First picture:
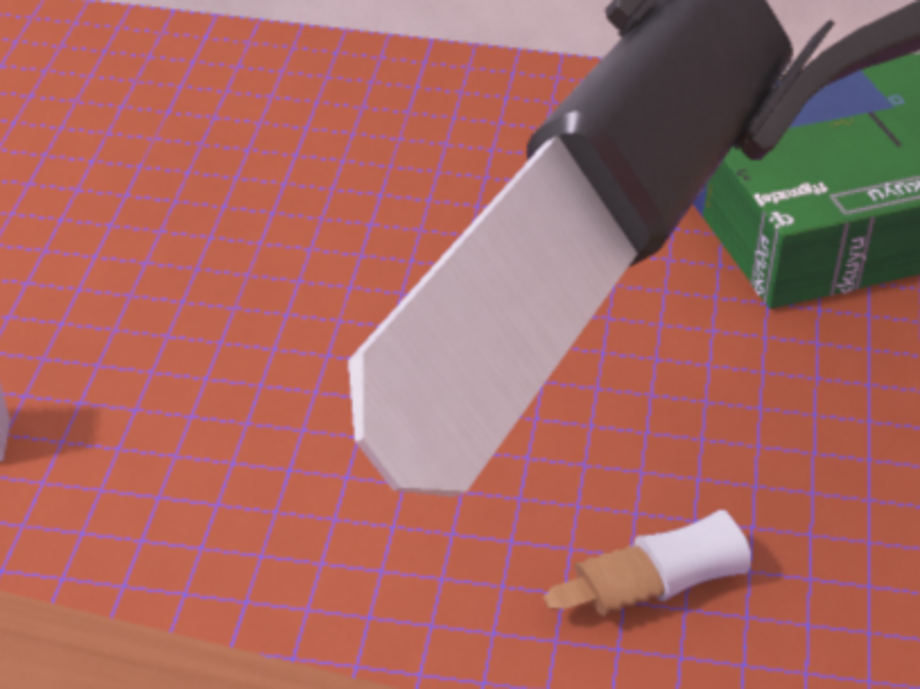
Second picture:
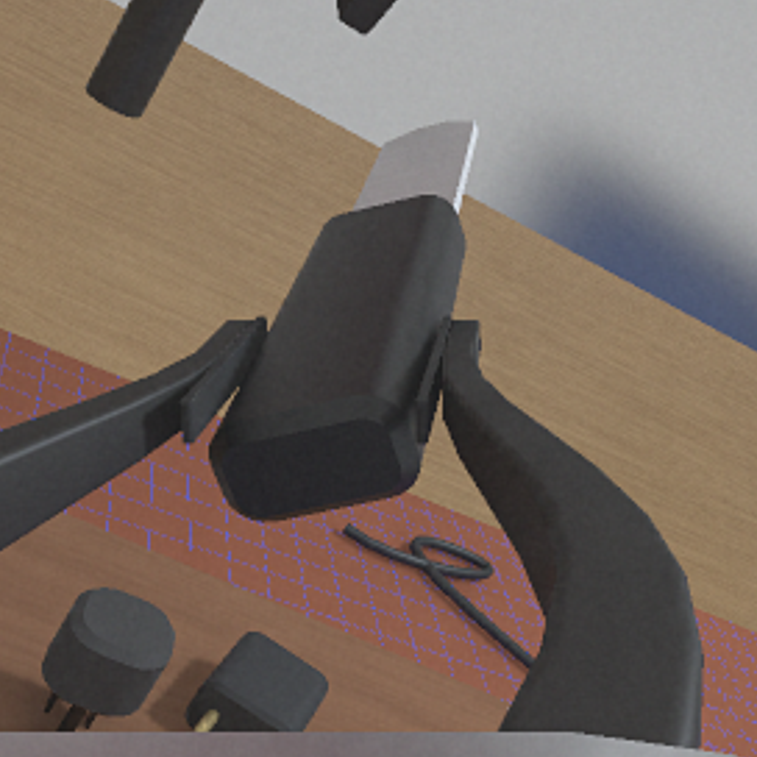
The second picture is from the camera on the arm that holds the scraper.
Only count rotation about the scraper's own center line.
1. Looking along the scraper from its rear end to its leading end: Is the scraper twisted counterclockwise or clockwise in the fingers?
counterclockwise

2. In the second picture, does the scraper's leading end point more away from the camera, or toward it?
away

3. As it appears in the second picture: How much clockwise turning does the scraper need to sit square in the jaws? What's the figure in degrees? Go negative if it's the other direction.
14

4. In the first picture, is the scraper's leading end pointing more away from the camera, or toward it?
toward
